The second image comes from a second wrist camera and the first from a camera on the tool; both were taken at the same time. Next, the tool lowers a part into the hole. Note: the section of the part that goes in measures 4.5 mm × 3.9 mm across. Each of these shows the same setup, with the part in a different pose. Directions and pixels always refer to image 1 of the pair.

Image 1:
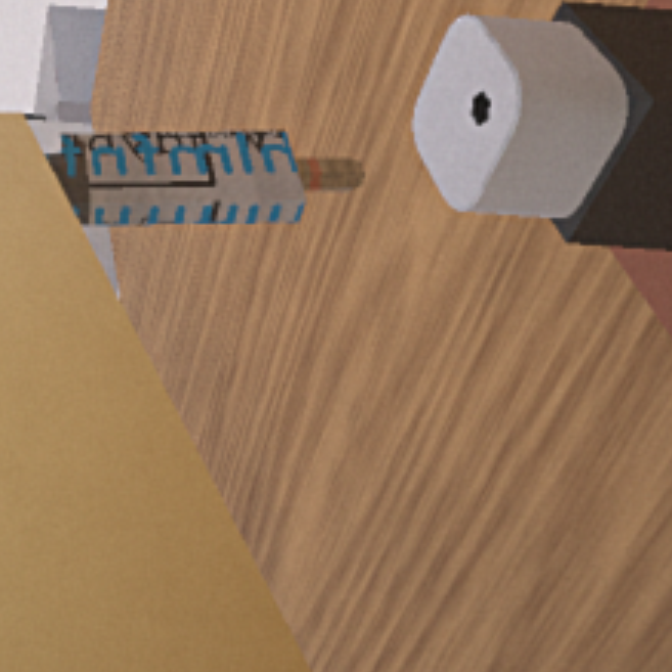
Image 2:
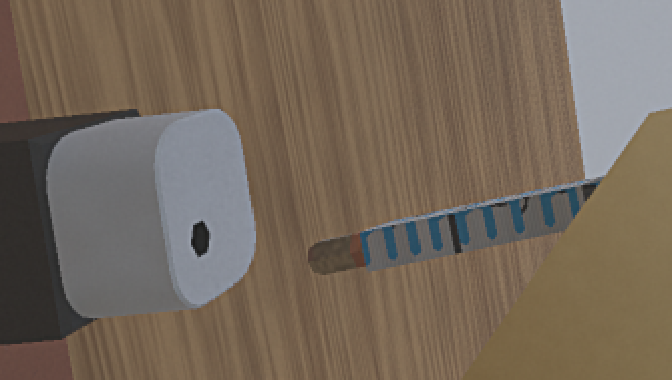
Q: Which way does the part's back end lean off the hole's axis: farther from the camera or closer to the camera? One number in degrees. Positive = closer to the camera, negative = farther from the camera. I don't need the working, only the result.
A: -3.7
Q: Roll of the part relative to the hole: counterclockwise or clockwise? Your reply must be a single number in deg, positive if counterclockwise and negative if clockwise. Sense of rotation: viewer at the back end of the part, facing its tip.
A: -8.6
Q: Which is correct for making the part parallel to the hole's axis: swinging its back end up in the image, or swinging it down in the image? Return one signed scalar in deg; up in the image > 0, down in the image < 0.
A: 5.3
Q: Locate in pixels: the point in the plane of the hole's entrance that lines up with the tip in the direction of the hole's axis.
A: (532, 187)

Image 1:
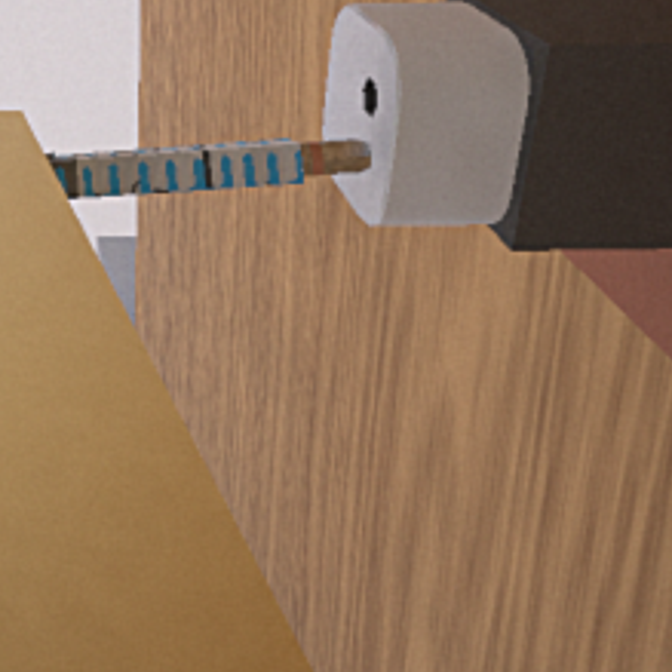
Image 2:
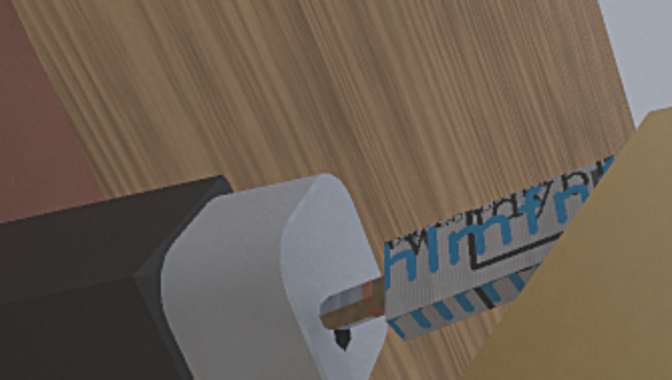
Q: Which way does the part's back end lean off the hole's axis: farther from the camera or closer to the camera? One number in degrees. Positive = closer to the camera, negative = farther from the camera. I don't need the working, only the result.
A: -8.4
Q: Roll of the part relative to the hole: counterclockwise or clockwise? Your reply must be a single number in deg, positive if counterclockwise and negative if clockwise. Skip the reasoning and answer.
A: 22.5
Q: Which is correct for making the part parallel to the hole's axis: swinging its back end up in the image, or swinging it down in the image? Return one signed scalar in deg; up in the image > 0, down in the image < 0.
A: 3.5
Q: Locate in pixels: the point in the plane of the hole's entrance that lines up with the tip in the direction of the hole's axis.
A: (381, 154)

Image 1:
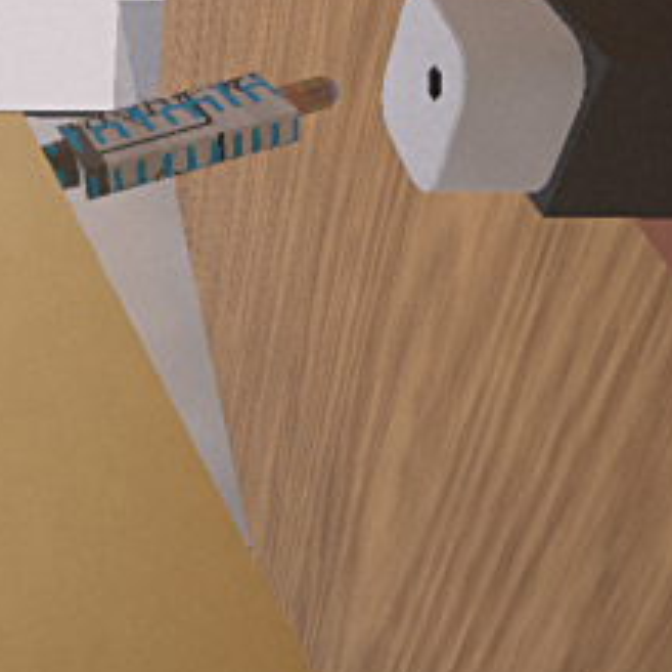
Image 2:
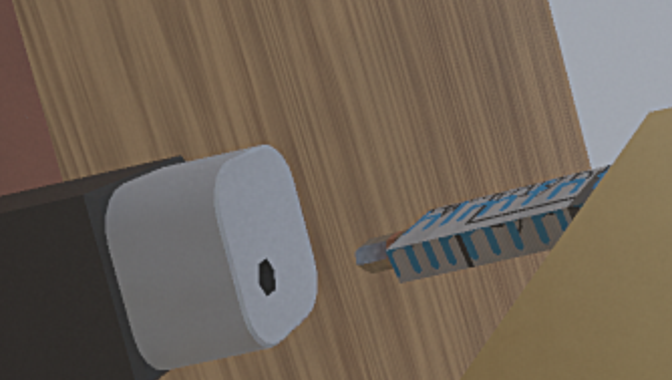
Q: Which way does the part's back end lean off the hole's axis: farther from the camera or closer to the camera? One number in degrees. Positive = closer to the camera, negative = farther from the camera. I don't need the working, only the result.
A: 11.5
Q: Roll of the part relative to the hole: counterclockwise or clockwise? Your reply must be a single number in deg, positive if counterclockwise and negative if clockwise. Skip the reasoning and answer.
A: 7.8
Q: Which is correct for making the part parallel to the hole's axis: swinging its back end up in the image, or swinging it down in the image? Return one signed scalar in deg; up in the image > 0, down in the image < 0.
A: 14.5
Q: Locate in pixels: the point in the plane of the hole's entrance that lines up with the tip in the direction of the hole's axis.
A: (437, 89)

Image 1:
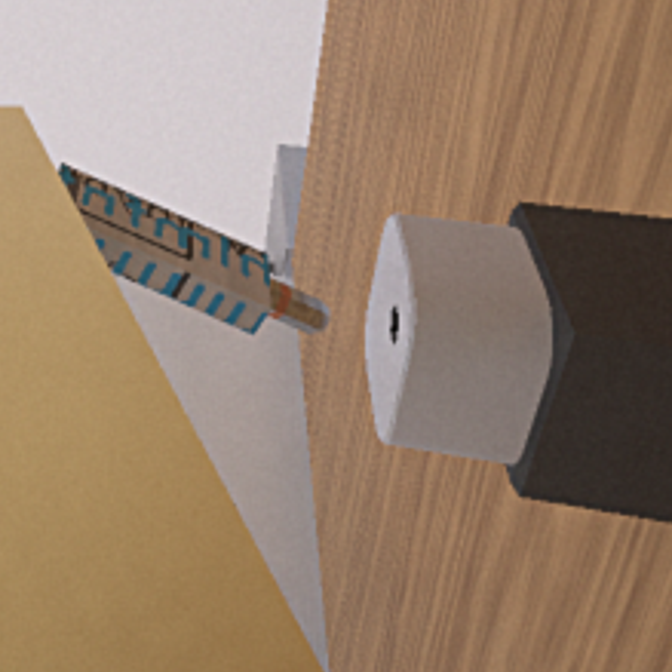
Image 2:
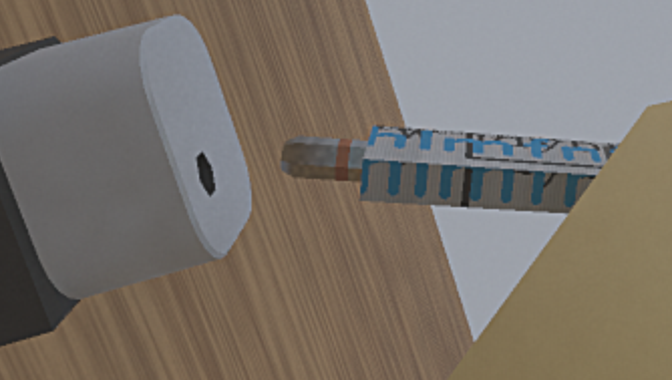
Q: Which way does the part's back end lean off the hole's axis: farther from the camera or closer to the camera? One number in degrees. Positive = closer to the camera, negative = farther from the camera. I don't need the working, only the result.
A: 14.1
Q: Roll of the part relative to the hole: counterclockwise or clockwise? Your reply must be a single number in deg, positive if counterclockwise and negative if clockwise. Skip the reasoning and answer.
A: 3.5
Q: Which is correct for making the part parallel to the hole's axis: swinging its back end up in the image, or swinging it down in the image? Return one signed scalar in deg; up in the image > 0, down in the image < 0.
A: -15.8
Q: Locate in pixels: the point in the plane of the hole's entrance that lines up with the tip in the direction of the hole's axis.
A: (396, 331)

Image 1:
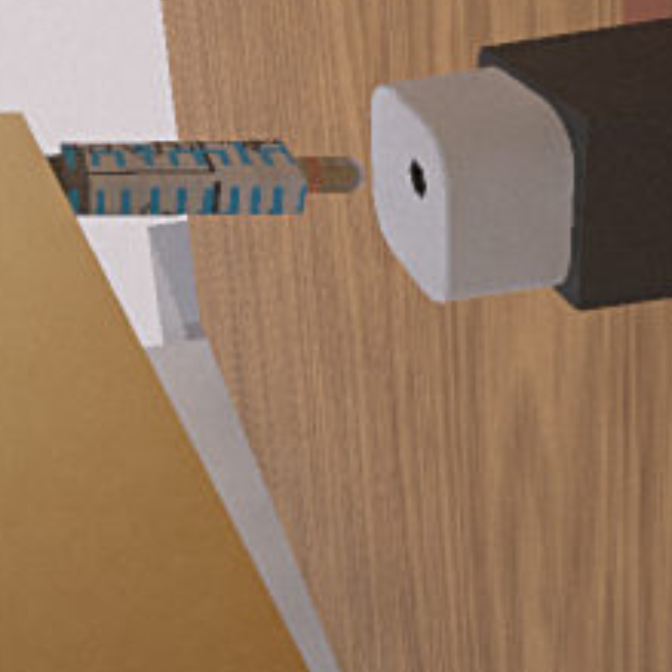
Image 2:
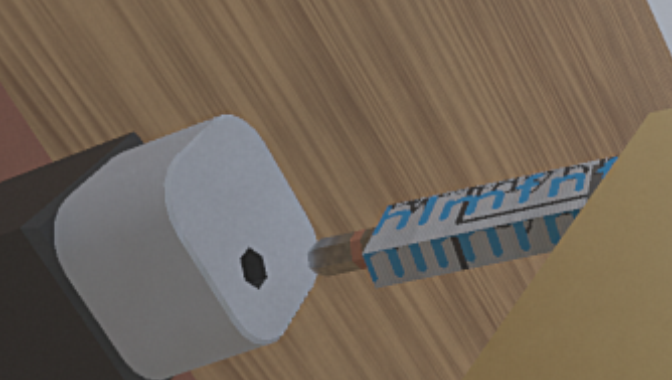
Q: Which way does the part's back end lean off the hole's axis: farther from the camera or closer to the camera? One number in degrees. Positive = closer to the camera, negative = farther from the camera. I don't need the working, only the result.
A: 2.9
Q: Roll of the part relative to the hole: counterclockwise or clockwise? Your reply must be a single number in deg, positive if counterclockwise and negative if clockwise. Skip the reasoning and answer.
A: 0.0
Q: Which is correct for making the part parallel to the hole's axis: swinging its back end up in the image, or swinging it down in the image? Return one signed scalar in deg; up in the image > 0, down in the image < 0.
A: -7.6
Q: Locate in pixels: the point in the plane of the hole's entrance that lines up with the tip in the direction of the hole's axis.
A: (416, 165)
